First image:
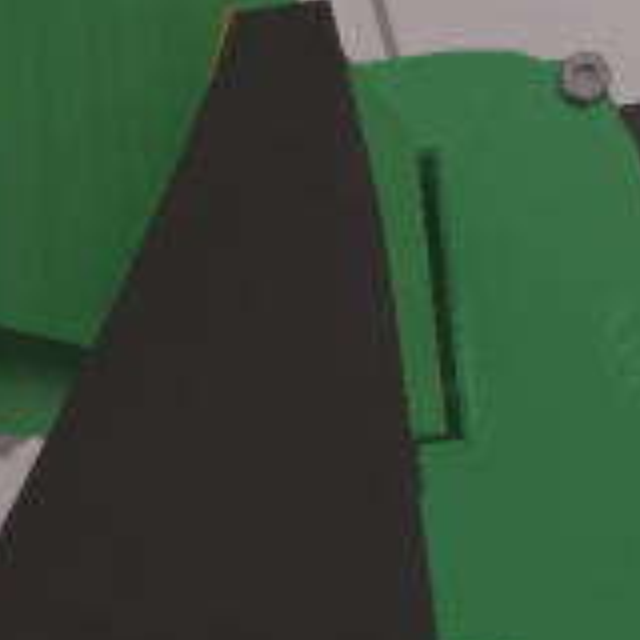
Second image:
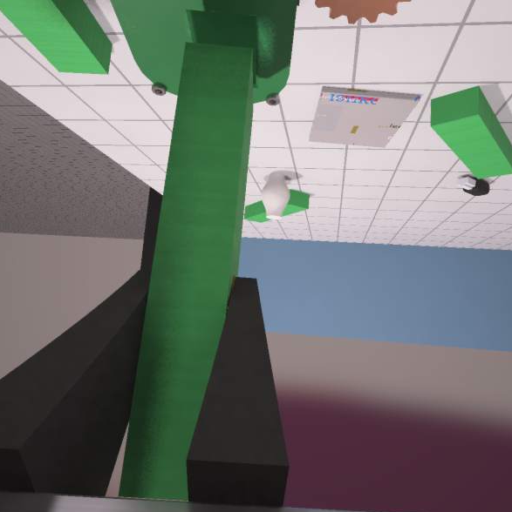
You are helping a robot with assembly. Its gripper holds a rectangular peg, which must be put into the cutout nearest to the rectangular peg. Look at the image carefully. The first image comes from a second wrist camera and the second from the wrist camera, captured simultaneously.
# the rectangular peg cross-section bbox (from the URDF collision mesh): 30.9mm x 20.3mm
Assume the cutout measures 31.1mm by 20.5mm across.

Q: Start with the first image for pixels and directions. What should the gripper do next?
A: It's lined up and straight, so push it straight in.
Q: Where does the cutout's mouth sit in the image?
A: [355, 305]
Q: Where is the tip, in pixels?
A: [335, 295]
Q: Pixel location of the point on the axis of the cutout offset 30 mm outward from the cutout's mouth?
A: [295, 275]
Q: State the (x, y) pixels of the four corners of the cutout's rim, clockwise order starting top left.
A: [254, 179], [431, 155], [462, 438], [276, 461]
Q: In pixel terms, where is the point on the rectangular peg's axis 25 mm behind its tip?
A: [281, 265]
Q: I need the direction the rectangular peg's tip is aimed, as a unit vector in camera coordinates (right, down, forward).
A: [0.13, 0.28, 0.95]
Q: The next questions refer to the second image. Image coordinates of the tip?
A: [223, 79]
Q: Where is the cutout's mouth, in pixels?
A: [226, 53]
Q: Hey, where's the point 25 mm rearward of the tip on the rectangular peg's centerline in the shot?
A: [215, 145]
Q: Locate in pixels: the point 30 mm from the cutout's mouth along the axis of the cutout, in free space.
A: [217, 129]
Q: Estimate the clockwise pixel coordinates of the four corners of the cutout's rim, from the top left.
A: [189, 12], [255, 18], [255, 86], [203, 81]
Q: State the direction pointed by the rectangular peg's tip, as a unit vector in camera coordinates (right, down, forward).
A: [0.07, -0.97, 0.24]
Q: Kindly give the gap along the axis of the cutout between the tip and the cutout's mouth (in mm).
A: 10.9 mm
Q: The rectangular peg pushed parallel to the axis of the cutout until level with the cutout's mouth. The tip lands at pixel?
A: [226, 53]
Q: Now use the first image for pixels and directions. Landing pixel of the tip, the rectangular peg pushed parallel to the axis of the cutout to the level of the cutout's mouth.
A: [355, 305]
